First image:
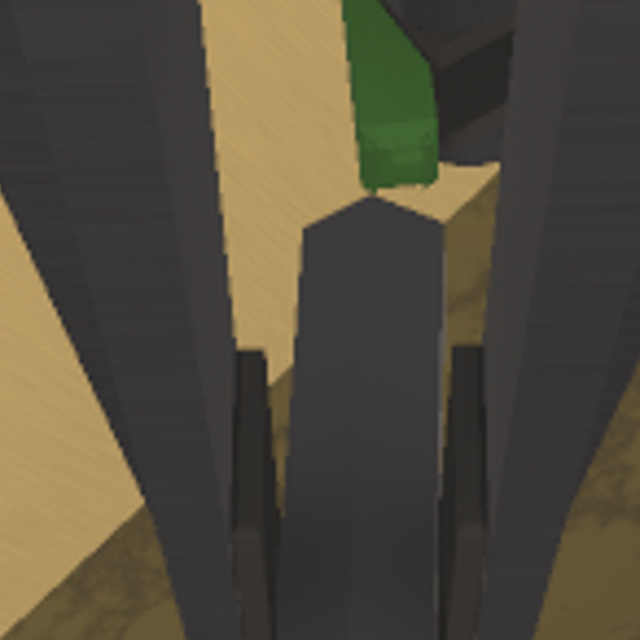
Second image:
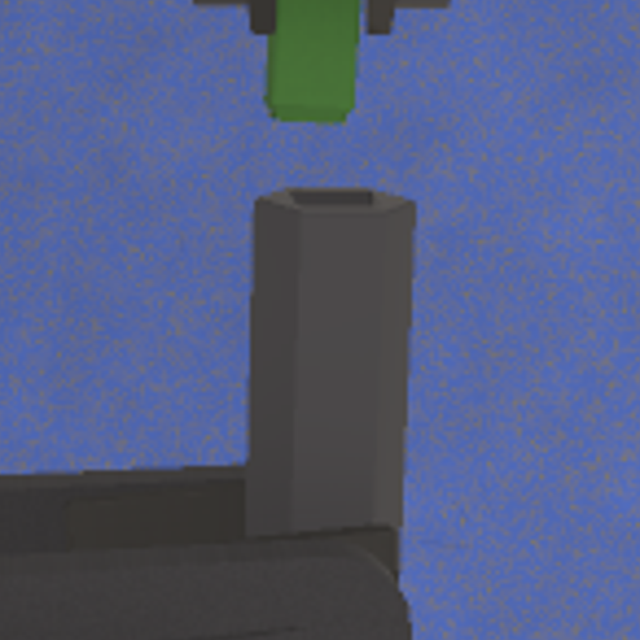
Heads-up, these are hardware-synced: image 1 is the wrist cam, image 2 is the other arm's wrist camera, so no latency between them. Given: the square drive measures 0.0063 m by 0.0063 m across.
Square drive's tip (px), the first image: (400, 166)
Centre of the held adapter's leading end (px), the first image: (375, 252)
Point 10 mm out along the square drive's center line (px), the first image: (411, 256)
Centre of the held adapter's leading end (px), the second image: (335, 198)
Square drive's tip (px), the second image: (306, 122)
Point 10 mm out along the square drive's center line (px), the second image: (298, 250)
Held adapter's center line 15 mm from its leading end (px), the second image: (328, 379)
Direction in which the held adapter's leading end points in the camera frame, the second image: [0.03, -0.98, -0.17]
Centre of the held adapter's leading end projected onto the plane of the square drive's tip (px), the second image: (340, 123)
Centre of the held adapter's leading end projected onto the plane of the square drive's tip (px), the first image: (369, 199)
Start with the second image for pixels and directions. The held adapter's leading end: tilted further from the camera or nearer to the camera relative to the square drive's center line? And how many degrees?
7.3 degrees nearer
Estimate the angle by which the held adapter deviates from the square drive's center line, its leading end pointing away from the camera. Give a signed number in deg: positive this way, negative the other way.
-7.3
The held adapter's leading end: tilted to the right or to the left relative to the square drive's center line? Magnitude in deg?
1.8 degrees left
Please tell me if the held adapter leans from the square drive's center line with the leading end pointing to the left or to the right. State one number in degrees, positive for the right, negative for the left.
-1.8
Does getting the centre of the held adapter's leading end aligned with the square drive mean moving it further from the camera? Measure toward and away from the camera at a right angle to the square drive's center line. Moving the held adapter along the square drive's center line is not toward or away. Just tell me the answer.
No
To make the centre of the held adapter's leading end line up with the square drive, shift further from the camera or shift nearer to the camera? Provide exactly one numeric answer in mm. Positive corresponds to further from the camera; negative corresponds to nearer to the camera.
-3.0
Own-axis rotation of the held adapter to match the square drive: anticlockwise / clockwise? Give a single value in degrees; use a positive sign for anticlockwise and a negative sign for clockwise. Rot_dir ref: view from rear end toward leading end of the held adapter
-1.5
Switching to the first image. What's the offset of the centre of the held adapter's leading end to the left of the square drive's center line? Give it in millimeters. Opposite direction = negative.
2.8
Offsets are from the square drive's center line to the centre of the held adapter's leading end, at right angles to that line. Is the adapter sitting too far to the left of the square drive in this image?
Yes
